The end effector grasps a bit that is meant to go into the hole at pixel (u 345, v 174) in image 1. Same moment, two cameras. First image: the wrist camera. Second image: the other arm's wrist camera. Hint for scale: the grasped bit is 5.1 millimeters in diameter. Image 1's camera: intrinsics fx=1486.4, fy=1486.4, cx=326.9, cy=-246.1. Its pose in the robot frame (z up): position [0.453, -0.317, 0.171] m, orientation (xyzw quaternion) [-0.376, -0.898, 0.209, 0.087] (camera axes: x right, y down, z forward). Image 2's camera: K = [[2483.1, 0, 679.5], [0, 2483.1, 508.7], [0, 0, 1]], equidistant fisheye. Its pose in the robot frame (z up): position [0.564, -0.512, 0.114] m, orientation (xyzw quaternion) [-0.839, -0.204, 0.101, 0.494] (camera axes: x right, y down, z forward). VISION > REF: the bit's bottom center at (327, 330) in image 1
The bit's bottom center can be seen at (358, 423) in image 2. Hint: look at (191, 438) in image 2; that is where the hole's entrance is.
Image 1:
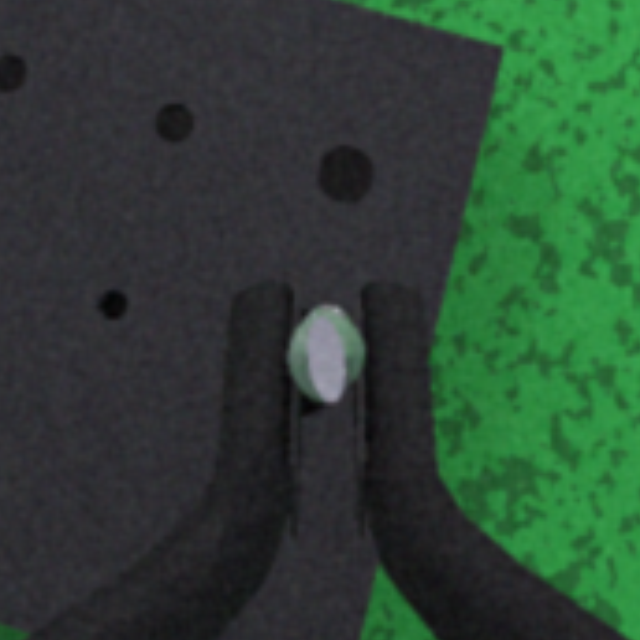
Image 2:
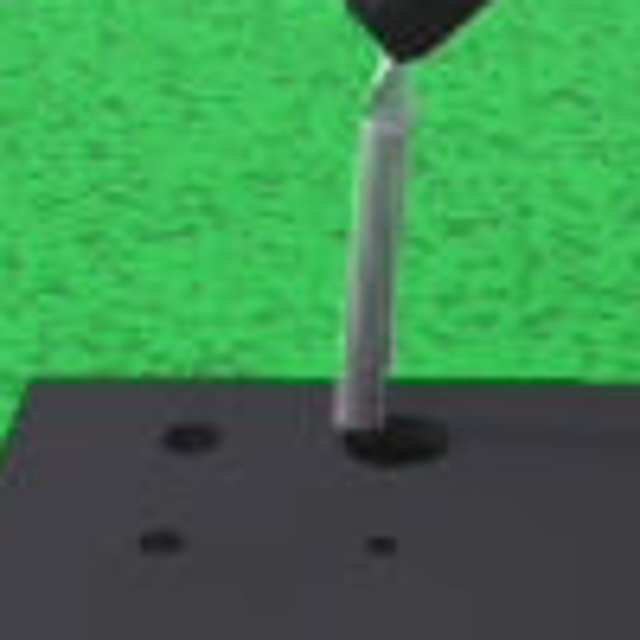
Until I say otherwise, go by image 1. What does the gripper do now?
Tilt the bit's rear end 6 degrees toward the top of the picture, pivoting on its bottom. Move the bit 2.1 mm to the right and 16.6 mm toward the top of the picture. Then push it straight in.
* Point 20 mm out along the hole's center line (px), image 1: (348, 137)
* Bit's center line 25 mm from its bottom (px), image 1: (327, 337)
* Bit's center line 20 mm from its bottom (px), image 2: (375, 238)
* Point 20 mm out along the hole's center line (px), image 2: (180, 253)
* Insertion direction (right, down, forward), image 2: [-0.03, 0.87, 0.49]
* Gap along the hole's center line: 0.4 mm
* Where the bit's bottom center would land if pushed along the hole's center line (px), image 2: (358, 427)
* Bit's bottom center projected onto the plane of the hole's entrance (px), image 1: (327, 330)

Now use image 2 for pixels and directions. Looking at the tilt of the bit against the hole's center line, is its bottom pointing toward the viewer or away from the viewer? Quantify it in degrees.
1 degree toward
